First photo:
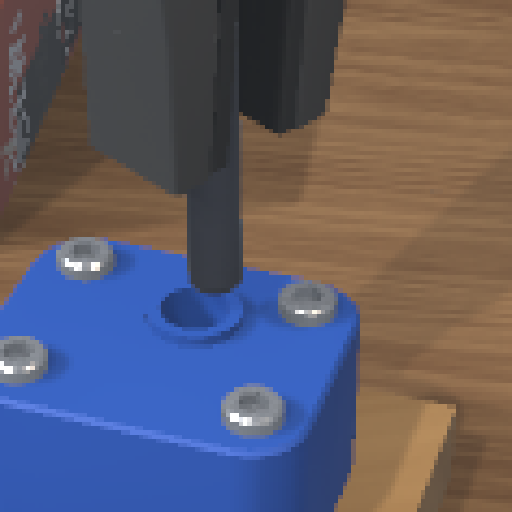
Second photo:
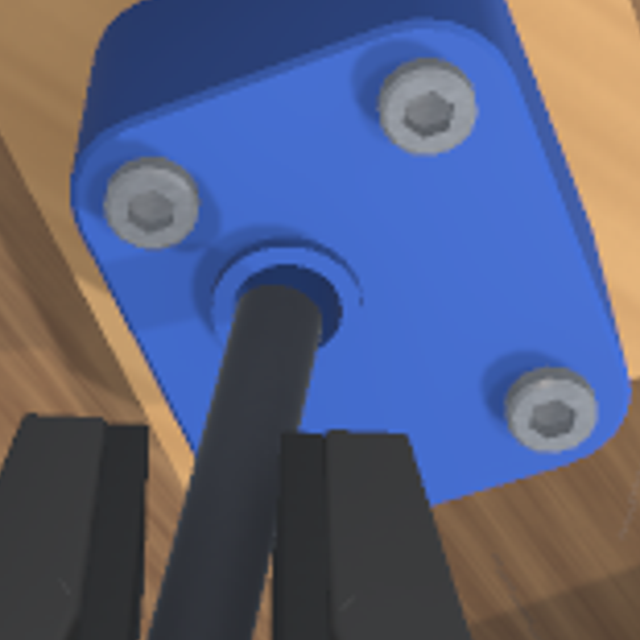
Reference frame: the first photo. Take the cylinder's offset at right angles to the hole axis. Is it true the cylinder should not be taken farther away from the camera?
No
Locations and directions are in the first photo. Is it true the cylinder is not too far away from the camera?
Yes
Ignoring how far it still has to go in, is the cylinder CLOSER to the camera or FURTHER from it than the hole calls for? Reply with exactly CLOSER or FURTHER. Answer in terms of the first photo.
CLOSER
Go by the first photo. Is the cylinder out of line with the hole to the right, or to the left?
right
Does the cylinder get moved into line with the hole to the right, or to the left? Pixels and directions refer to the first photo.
left
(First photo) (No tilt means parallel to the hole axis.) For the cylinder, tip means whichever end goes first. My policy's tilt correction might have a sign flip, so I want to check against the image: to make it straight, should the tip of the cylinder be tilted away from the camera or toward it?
The tip should be tilted away from the camera.
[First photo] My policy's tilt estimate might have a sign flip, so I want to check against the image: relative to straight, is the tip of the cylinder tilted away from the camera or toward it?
The tip is tilted toward the camera.
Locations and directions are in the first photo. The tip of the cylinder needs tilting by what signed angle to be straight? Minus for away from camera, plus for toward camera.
-14°
